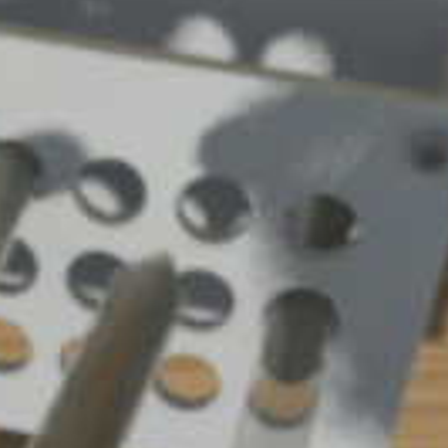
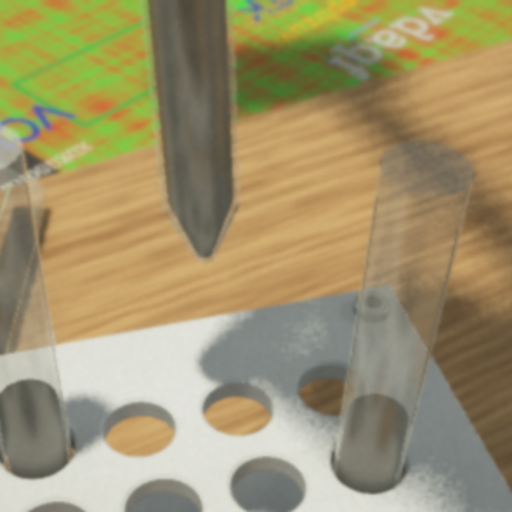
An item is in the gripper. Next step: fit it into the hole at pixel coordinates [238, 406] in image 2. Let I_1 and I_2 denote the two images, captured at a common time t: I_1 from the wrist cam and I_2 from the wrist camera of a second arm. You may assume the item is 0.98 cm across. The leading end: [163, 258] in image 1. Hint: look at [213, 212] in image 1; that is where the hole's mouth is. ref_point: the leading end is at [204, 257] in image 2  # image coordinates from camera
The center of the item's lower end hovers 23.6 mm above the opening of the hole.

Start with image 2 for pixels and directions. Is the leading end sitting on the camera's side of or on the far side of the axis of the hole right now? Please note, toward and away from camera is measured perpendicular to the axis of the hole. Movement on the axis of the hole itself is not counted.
Far side
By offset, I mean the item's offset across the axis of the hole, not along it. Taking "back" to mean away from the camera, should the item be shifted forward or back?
forward
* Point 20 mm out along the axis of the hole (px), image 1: [187, 291]
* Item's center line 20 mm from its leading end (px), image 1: [124, 345]
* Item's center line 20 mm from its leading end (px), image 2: [195, 124]
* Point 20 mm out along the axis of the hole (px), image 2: [241, 305]
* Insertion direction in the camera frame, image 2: [-0.03, 0.66, 0.75]
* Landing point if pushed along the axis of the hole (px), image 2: [205, 379]
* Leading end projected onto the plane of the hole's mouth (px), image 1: [196, 165]
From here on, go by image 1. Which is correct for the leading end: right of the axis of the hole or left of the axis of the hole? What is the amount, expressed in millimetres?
4.3 mm left
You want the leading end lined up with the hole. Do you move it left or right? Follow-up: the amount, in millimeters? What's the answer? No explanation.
4.3 mm right
